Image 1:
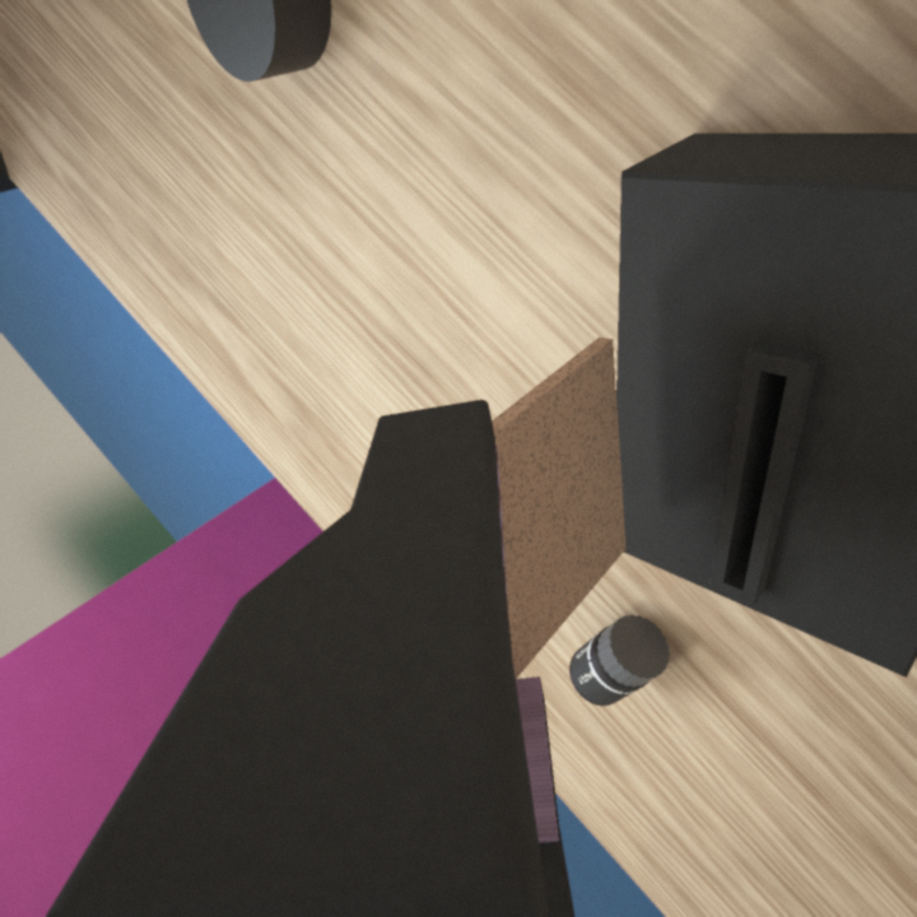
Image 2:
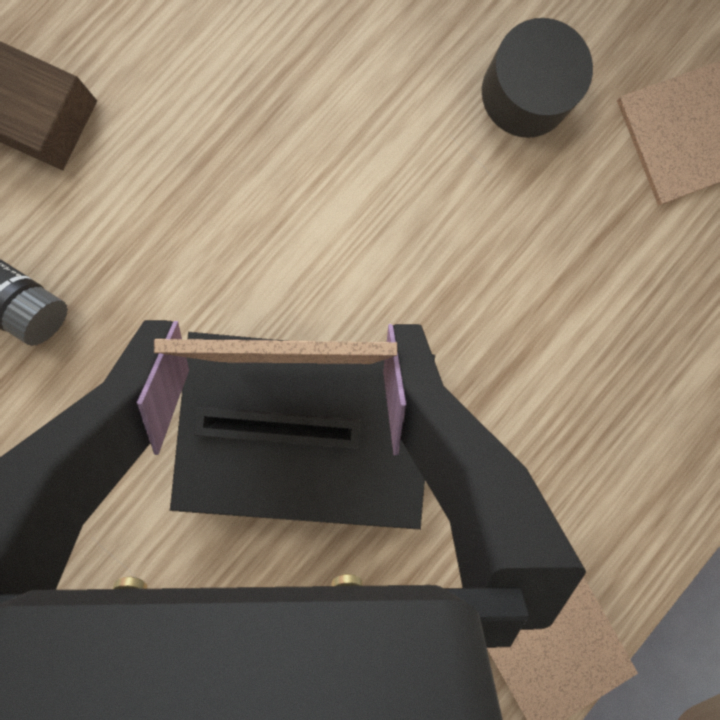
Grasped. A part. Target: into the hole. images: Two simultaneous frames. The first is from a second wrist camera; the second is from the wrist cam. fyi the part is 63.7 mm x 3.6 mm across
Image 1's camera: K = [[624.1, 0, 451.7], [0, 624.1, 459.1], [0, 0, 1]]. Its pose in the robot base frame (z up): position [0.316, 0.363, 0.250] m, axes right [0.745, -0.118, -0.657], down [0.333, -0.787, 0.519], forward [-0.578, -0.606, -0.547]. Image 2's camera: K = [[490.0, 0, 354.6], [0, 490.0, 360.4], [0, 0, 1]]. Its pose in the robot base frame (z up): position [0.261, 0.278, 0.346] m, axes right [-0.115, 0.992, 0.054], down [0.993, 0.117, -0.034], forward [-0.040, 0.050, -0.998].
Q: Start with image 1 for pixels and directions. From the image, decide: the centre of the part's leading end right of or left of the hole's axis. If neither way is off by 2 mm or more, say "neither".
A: Left
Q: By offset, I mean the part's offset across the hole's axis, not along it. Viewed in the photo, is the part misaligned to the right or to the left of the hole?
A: Left
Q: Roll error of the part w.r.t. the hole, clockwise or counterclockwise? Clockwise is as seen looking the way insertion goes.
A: Counterclockwise
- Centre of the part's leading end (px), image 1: [614, 453]
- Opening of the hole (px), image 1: [750, 494]
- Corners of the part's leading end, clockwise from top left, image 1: [599, 336], [613, 338], [626, 548], [614, 544]
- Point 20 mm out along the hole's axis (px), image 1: [715, 543]
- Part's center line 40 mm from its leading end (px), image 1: [520, 547]
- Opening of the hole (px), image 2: [277, 428]
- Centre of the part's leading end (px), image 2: [296, 358]
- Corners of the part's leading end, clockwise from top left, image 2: [221, 353], [371, 355], [371, 363], [221, 362]
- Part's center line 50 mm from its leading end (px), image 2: [286, 353]
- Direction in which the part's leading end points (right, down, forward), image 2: [-0.05, 0.03, 1.00]
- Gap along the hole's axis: 9.3 mm
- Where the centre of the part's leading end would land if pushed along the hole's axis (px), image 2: [298, 359]
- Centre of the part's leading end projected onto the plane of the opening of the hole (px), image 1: [632, 435]
